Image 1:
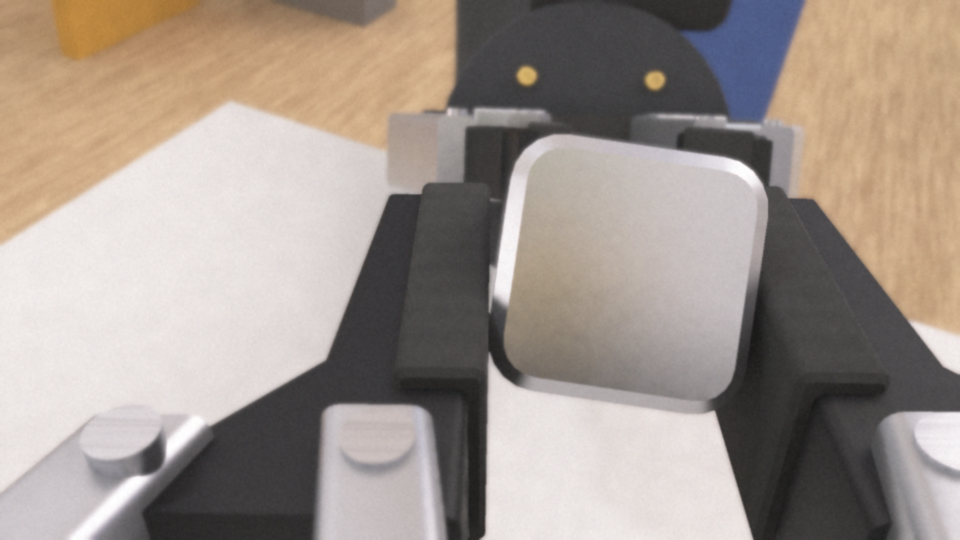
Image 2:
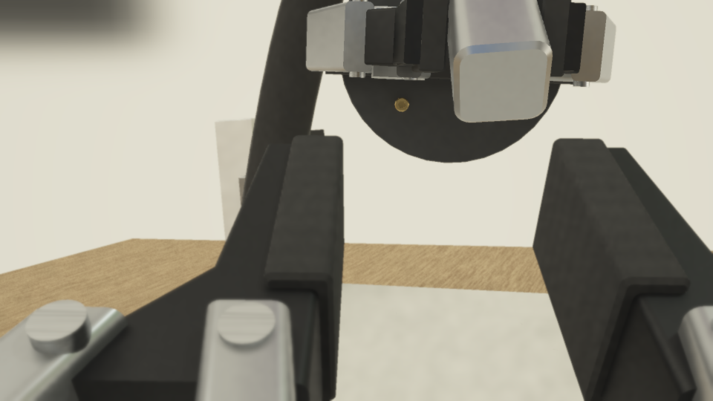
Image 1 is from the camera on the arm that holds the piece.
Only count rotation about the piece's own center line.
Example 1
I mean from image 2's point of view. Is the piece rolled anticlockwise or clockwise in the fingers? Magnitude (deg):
8 degrees anticlockwise
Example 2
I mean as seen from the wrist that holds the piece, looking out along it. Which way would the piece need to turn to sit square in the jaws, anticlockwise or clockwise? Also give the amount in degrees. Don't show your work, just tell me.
8 degrees anticlockwise
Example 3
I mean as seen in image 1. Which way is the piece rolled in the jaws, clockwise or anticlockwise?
Clockwise
